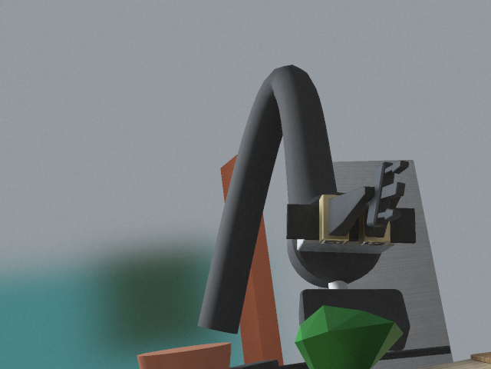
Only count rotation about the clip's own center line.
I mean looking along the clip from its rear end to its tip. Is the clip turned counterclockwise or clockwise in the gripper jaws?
Counterclockwise
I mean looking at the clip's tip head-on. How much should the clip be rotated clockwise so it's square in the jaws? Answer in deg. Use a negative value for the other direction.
-8.2
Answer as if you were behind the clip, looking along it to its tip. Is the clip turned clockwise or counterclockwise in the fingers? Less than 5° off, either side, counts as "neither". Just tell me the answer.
Counterclockwise
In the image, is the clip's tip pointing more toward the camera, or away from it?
Toward
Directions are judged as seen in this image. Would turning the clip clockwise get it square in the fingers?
No
